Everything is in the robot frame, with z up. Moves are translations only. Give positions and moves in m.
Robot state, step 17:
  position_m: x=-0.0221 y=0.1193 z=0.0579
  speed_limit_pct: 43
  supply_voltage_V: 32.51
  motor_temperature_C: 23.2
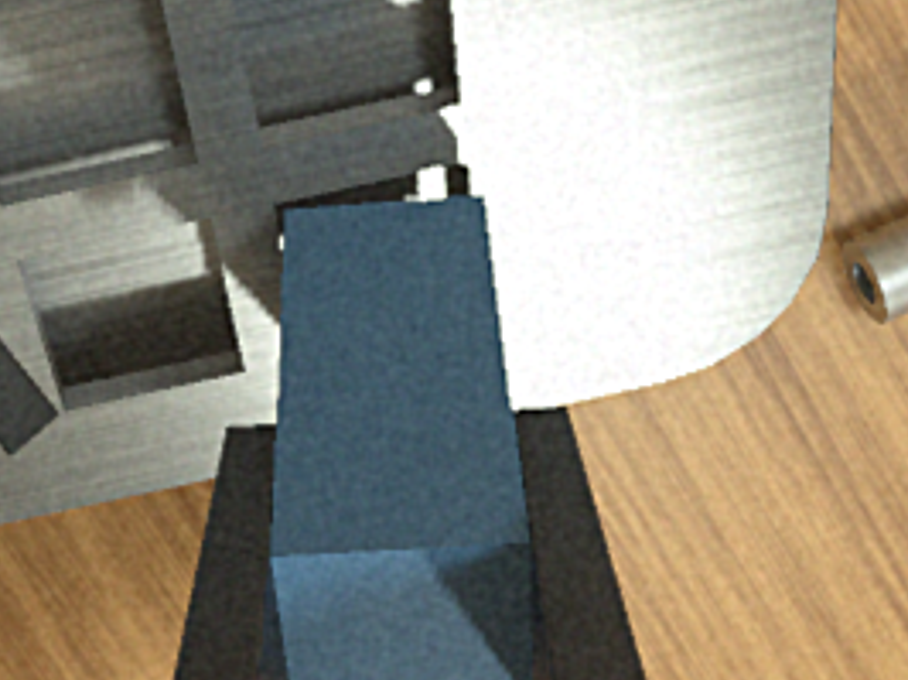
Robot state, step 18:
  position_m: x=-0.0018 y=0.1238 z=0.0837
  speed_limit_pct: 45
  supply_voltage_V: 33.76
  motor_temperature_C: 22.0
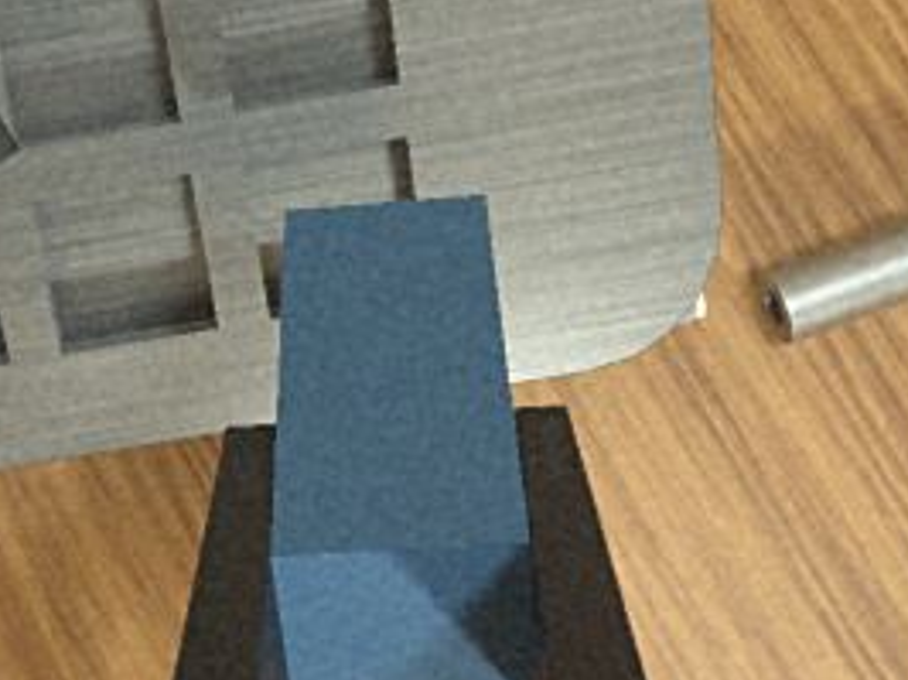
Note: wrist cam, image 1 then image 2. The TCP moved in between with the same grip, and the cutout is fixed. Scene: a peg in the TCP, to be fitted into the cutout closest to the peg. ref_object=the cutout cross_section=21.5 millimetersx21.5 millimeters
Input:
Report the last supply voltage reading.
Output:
33.76 V

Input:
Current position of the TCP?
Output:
x=-0.0018 y=0.1238 z=0.0837
